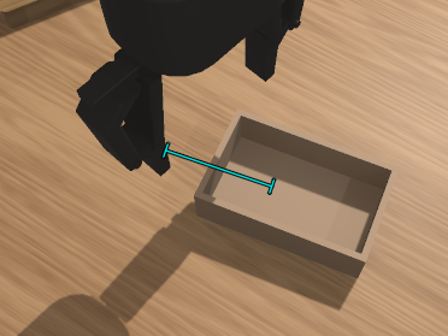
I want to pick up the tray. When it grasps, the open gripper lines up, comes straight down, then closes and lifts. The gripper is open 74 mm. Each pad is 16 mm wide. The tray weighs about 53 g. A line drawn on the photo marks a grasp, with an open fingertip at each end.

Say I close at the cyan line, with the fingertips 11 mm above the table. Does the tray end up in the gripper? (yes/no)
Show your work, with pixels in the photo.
Open fingertips: (165, 150) and (271, 186)
Way in: clear.
The fingers overlap it by 19 mm from their tips.
Width at the pads: 4 mm
Once gripped, the pads press on it head-on.
Weight: about 53 g
Center of mass: (296, 194), 53 mm horizontally from the middle of where it's gripped
The pads can hold that.
Answer: yes
